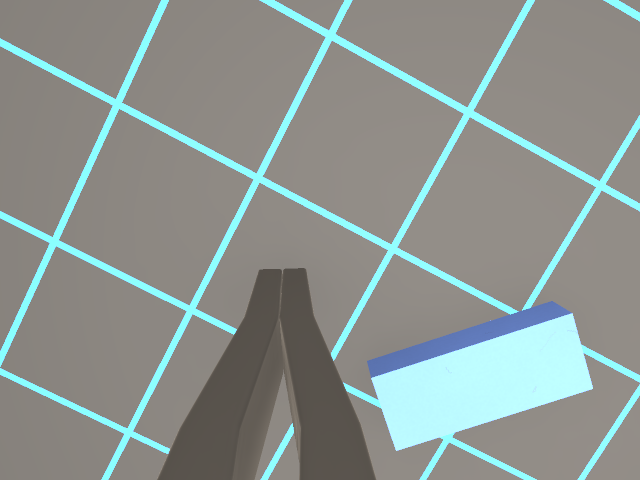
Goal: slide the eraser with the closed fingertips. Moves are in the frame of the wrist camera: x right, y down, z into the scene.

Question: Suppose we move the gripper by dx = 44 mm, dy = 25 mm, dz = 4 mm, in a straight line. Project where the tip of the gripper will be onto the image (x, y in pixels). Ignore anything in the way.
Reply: (439, 387)

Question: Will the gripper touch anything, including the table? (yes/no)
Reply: yes

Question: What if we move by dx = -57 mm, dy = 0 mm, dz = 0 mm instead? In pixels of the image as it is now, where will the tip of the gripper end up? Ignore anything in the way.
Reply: (78, 298)
